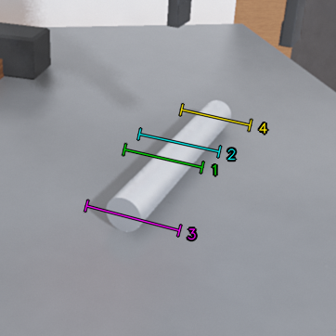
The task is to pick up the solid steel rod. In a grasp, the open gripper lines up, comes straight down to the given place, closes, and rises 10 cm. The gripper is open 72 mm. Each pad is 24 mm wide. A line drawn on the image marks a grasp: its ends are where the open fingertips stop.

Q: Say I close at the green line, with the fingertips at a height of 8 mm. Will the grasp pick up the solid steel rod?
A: Yes.
